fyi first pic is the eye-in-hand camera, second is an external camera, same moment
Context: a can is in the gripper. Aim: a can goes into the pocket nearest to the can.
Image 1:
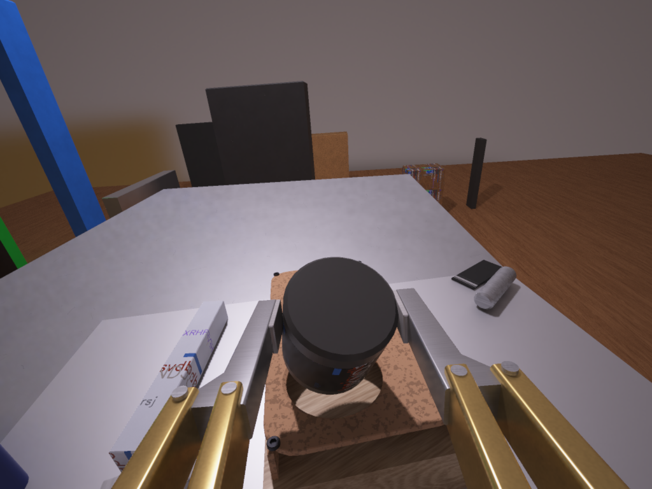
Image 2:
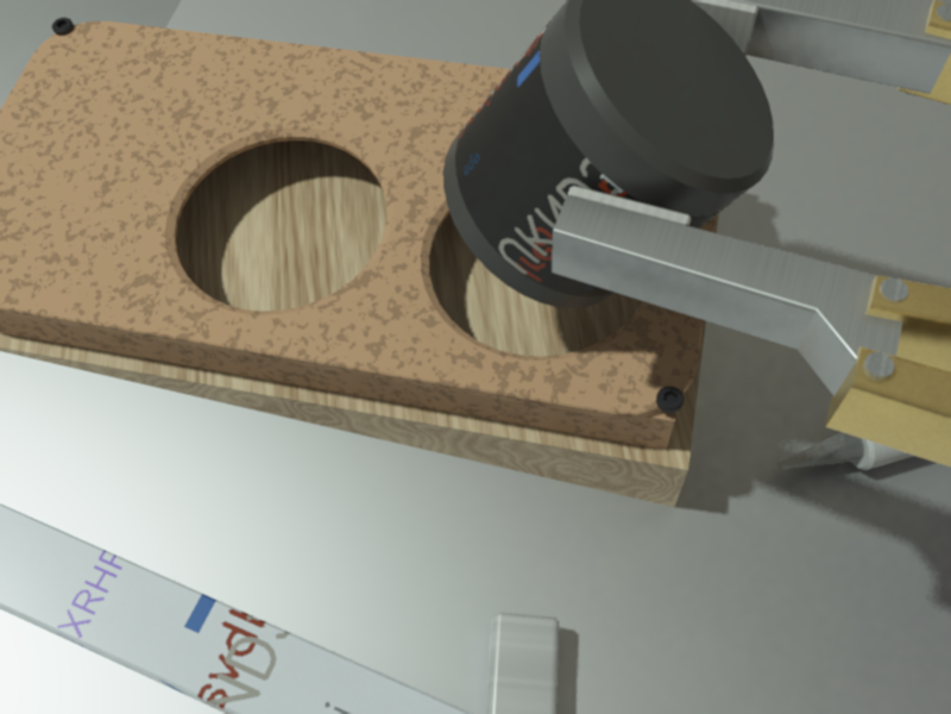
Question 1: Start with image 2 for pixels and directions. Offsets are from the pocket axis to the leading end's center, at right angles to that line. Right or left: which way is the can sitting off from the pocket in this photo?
left

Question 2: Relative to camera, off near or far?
Near

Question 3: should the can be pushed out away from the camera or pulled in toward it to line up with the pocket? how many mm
pushed out away from the camera, 2 mm

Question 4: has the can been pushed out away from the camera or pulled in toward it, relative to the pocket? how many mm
pulled in toward the camera, 2 mm

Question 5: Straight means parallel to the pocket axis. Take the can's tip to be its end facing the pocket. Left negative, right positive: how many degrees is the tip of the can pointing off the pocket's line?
-33°

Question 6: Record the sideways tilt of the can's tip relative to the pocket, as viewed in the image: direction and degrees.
Left, 33°
